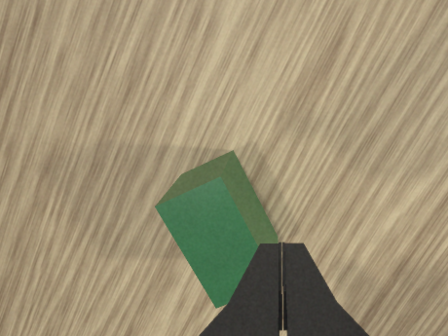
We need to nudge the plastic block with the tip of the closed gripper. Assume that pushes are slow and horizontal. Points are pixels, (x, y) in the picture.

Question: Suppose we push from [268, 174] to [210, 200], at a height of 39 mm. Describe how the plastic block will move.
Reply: It slides, and turns counterclockwise by about 35° (seen from above).
